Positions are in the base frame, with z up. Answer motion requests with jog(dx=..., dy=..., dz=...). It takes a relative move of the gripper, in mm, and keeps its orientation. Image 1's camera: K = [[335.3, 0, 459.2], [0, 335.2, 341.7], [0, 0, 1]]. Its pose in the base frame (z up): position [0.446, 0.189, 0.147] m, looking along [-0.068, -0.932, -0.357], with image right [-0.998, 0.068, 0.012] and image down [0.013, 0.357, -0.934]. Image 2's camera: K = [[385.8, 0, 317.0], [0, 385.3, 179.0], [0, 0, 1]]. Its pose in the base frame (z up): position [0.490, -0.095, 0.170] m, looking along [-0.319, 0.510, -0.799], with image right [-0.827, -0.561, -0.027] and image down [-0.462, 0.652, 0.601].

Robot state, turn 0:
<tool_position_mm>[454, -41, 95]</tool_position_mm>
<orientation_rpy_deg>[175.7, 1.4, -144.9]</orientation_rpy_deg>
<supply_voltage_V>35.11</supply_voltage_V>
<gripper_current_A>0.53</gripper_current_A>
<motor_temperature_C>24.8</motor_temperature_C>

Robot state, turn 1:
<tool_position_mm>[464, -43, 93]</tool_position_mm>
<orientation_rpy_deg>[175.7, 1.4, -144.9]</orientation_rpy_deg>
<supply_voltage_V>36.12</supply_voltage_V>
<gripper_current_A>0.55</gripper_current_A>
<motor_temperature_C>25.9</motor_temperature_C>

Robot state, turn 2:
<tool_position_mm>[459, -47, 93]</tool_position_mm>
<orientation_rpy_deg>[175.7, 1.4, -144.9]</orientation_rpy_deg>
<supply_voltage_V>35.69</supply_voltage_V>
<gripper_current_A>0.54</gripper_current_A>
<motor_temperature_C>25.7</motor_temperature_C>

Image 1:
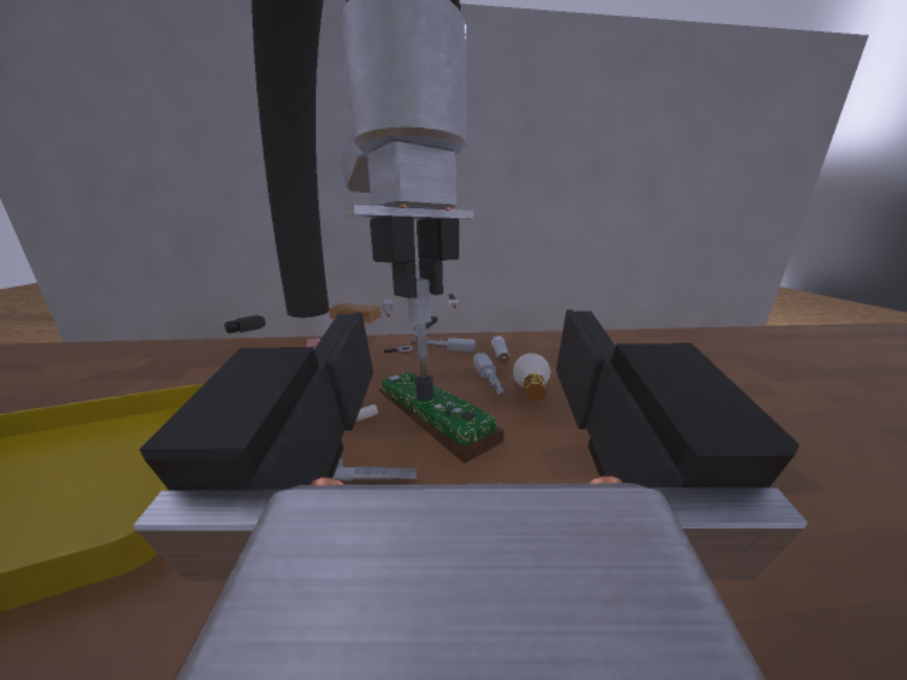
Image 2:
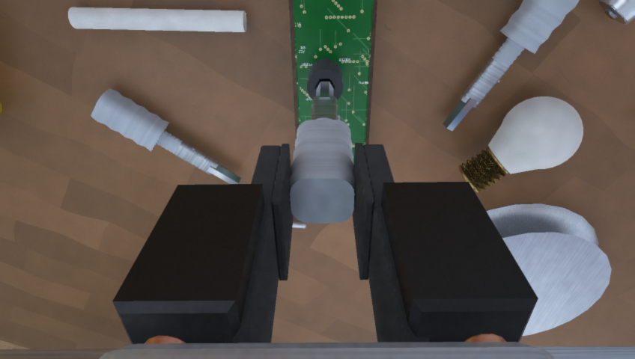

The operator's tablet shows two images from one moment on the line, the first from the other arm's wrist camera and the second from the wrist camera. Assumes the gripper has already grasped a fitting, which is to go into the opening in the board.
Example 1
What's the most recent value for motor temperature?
25.7 C
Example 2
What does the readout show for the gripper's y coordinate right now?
-47 mm
